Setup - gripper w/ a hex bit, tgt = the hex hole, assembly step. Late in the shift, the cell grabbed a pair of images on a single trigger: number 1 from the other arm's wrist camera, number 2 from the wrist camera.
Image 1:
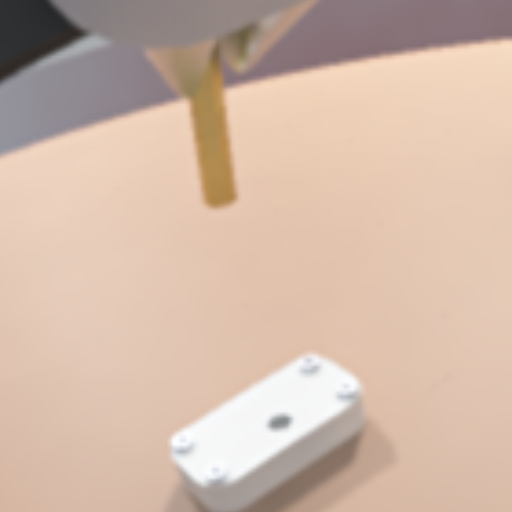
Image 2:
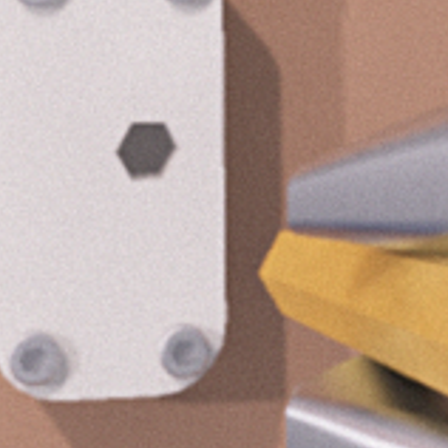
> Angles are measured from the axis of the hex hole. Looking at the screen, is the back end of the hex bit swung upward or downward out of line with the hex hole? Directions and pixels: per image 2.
upward

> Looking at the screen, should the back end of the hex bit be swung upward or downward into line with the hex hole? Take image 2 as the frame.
downward

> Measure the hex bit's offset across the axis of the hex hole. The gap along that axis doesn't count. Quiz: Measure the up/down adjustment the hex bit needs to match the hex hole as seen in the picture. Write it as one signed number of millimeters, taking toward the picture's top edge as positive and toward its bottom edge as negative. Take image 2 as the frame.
+3.4 mm

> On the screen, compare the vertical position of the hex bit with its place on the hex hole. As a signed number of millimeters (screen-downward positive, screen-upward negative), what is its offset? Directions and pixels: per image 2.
+3.4 mm

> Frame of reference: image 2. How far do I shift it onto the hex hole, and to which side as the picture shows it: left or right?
6.5 mm to the left
